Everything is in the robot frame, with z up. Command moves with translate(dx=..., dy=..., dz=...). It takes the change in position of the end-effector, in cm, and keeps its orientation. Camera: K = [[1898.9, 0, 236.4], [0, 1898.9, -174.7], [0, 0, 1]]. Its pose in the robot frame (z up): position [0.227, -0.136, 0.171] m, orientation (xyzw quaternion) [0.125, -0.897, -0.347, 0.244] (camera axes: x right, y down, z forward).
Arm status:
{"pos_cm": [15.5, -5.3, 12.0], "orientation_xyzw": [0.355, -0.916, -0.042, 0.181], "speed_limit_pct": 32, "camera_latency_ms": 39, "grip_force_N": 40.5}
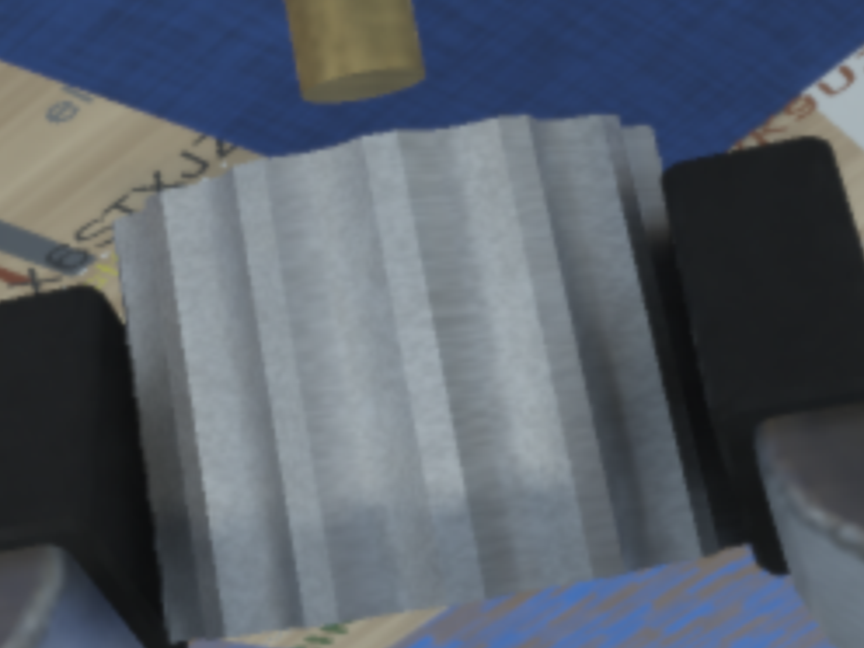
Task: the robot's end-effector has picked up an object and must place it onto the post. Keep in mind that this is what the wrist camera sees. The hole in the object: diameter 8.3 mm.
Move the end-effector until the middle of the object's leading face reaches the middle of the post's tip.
translate(dx=0.0, dy=-0.3, dz=-0.6)
